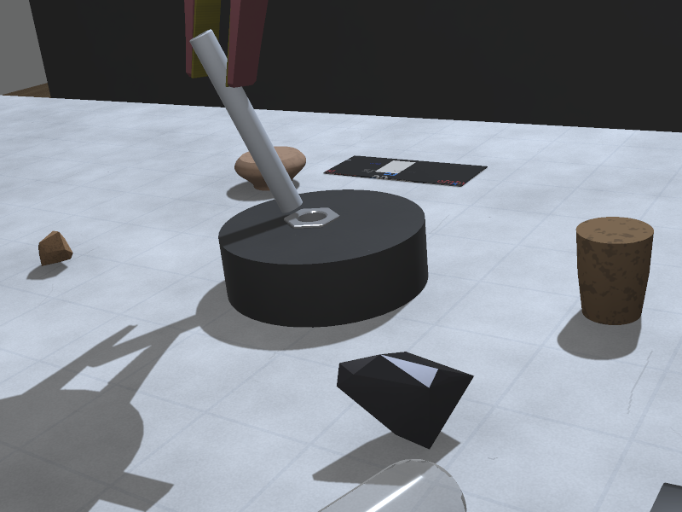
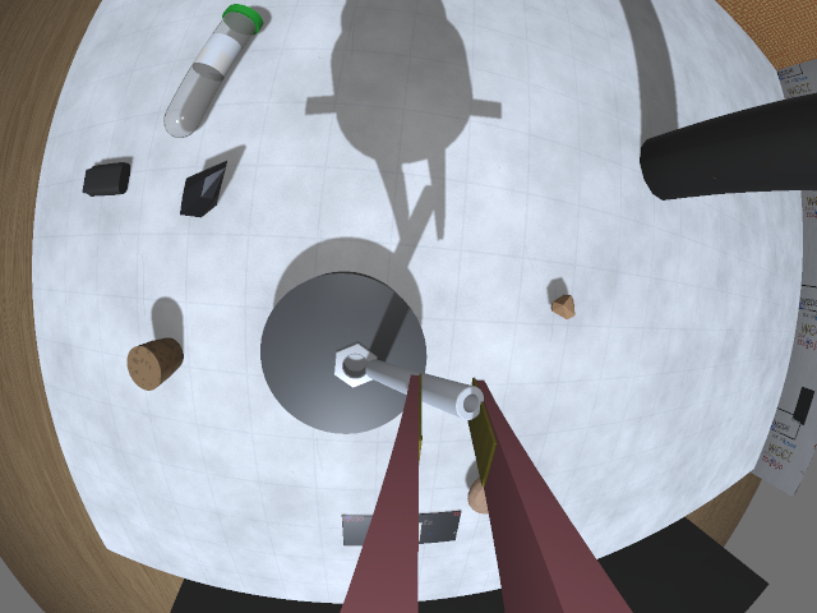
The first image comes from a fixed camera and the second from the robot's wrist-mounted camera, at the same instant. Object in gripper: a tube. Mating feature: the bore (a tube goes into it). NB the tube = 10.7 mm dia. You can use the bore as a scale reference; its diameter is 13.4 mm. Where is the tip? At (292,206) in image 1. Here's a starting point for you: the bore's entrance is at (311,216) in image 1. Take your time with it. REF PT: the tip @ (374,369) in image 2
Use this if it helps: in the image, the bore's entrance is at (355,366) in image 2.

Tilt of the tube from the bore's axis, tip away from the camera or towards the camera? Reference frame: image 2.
Away
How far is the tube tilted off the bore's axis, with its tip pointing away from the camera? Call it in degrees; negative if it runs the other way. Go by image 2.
11
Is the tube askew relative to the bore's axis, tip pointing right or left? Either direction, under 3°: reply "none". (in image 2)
Left
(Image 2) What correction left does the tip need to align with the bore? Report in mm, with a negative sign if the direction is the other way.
10.4
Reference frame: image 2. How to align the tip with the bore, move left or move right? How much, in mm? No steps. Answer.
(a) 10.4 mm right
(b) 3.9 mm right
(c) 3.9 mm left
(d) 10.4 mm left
d
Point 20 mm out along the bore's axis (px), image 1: (307,174)
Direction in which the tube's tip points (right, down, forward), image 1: [0.43, 0.83, 0.36]
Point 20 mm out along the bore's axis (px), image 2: (354,379)
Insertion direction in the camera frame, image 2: [-0.17, -0.13, 0.98]
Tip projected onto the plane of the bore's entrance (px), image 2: (374,367)
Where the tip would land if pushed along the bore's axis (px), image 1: (293,213)
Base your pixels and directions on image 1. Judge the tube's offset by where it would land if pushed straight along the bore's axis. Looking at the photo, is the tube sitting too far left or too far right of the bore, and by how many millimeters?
Too far left, 8.3 mm
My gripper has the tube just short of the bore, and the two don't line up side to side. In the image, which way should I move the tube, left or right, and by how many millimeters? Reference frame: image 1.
Right, 8.3 mm
